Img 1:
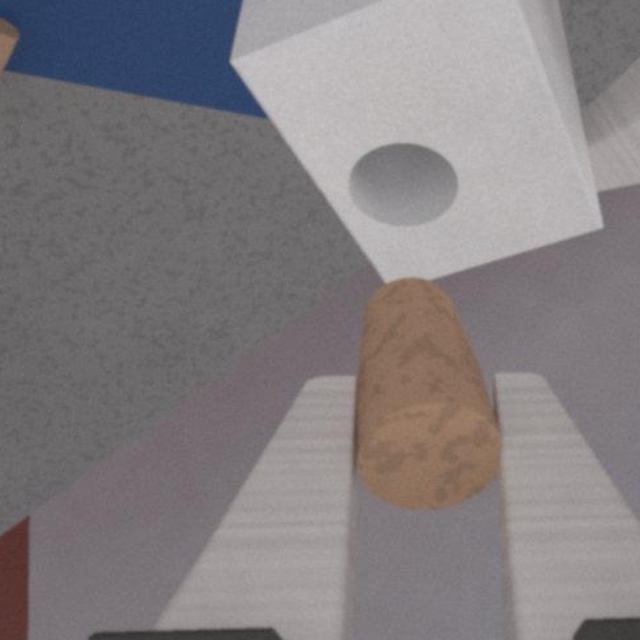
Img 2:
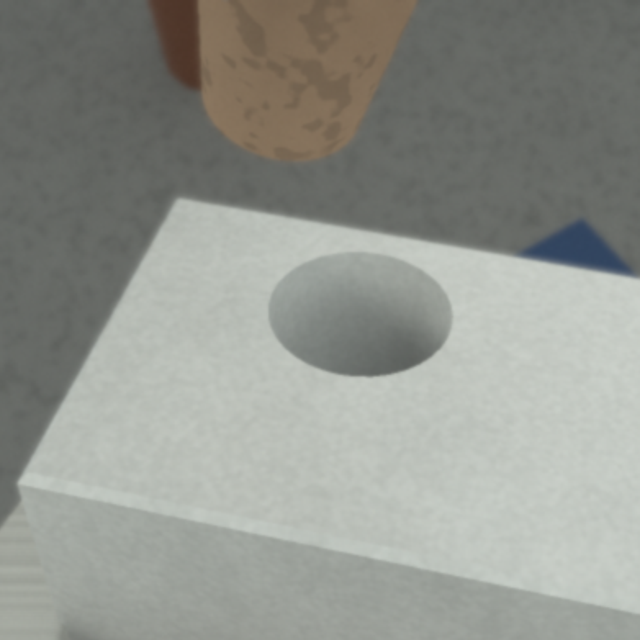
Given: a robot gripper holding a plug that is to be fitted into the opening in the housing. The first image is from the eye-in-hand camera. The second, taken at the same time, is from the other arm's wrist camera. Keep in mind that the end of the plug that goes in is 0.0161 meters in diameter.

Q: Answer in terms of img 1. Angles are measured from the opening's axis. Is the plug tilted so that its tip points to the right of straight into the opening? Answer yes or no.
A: no
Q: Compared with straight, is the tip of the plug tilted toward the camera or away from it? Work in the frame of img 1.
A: The tip is tilted 16° away from the camera.
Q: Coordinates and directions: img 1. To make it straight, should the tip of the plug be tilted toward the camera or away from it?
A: The tip should be tilted 16° toward the camera.
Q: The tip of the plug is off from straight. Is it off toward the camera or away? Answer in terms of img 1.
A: away
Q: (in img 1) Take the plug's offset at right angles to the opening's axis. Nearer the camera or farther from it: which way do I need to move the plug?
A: Nearer the camera.
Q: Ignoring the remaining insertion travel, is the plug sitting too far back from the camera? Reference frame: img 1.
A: Yes.
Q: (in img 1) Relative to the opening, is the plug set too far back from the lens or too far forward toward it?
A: Too far back from the lens, 8.1 mm.
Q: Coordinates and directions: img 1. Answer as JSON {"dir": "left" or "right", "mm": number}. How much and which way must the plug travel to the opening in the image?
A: {"dir": "left", "mm": 0.9}
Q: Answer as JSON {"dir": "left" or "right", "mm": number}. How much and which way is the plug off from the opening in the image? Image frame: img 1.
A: {"dir": "right", "mm": 0.9}
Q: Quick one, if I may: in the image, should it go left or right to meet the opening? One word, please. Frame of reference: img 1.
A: left
